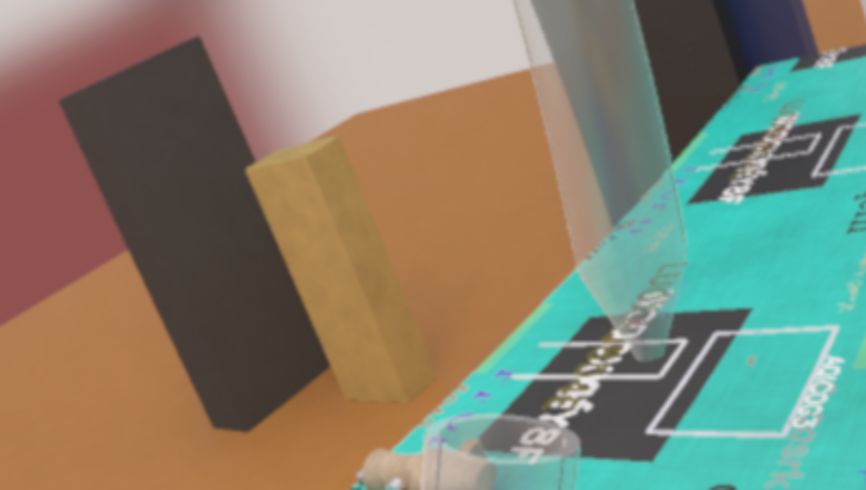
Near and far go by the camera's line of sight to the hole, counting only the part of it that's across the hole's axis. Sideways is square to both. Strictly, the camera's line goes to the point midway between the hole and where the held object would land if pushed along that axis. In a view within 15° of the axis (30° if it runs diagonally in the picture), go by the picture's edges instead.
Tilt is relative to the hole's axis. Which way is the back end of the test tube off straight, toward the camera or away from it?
Toward the camera, by 7°.

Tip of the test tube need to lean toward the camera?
Yes

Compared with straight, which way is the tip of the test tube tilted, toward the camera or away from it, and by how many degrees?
Away from the camera, 7°

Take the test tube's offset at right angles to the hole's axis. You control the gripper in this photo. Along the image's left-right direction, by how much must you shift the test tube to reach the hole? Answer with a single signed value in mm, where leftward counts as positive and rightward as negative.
+17.4 mm

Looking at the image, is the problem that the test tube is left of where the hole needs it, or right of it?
It's right of it.

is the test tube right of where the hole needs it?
yes

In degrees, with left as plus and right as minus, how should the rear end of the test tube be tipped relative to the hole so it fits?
-15°

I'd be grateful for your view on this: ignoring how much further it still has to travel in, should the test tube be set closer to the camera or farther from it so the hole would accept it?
closer
